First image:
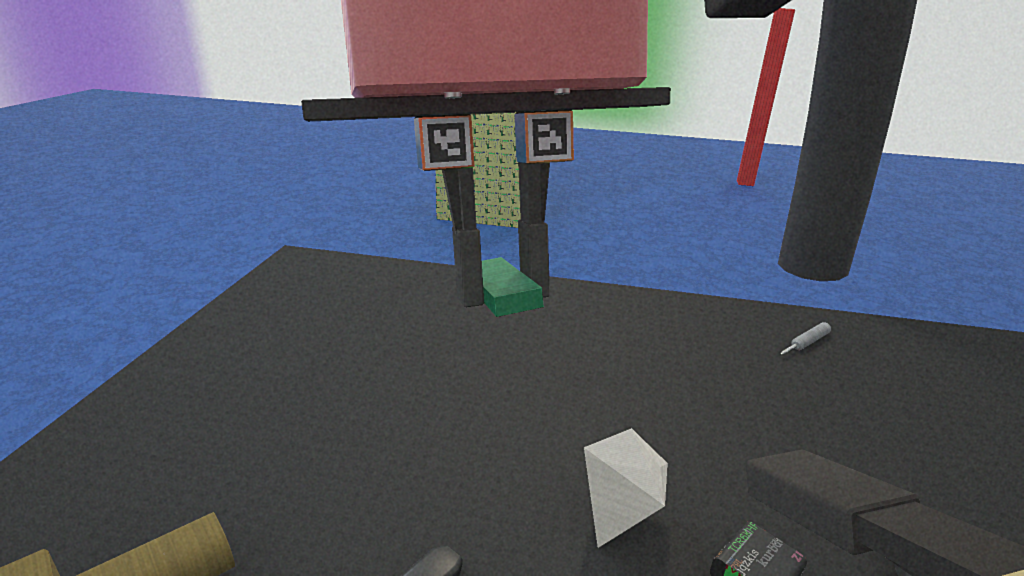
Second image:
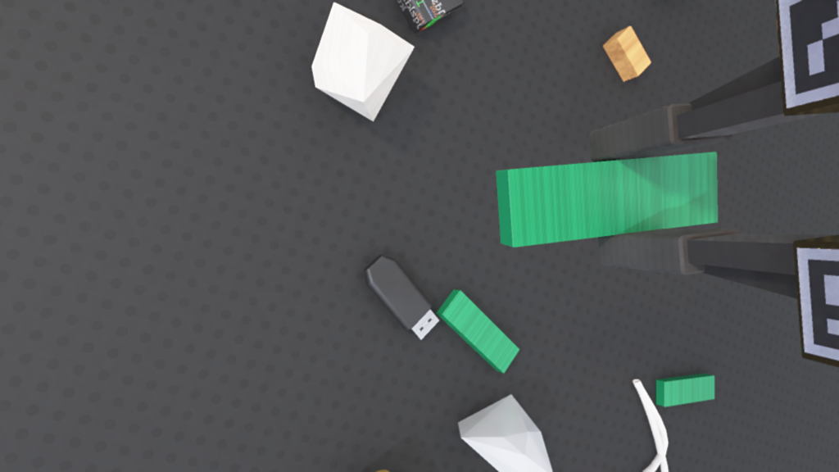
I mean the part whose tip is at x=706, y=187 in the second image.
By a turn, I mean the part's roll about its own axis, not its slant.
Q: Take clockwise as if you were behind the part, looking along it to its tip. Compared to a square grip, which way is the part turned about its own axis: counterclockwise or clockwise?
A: clockwise
